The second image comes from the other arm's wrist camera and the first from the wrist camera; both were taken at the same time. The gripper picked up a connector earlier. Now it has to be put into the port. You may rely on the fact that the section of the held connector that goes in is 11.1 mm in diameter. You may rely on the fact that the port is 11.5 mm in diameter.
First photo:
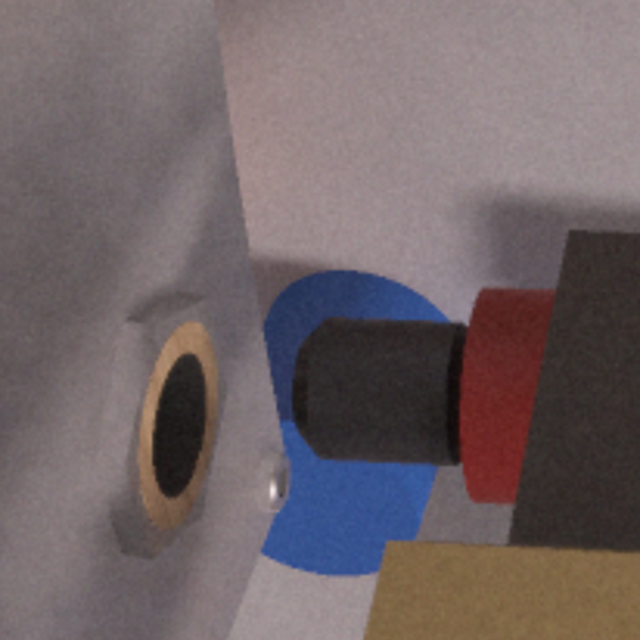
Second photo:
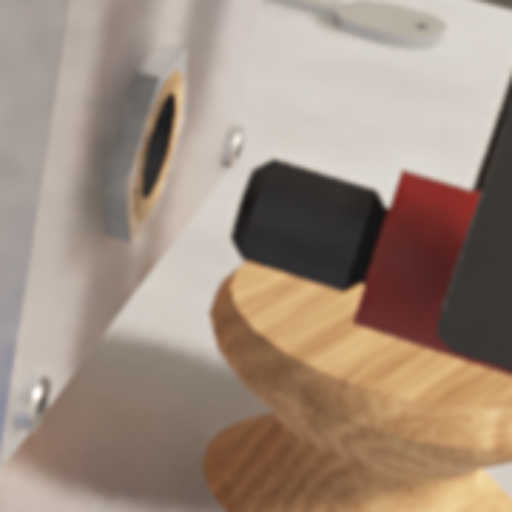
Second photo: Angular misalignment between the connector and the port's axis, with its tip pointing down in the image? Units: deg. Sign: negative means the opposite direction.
-3
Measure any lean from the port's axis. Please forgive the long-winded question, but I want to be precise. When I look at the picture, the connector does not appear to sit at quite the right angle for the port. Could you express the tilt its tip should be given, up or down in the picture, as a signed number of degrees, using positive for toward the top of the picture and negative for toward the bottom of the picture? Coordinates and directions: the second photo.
-3°
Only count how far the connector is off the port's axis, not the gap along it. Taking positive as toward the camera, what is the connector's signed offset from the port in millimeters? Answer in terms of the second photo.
-2.9 mm
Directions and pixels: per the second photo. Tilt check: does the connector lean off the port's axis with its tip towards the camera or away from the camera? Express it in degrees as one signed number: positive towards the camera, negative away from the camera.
4
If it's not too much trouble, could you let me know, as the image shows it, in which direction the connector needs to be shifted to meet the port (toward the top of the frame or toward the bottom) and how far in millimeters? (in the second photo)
Toward the top of the frame, 3.7 mm
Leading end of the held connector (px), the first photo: [306, 387]
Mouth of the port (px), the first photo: [180, 425]
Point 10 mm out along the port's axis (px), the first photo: [298, 442]
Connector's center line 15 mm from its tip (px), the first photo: [493, 395]
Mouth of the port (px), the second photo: [158, 145]
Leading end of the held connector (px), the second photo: [242, 204]
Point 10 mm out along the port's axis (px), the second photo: [253, 169]
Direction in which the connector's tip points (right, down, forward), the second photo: [-0.91, -0.29, 0.31]
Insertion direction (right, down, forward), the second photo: [-0.89, -0.24, 0.38]
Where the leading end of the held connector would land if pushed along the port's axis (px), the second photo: [155, 181]
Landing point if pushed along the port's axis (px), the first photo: [196, 373]
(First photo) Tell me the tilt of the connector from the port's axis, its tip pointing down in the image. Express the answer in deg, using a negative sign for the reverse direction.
5
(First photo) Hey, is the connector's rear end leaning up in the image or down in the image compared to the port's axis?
Up
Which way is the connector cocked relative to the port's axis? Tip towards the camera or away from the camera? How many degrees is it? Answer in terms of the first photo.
Towards, 1 degree
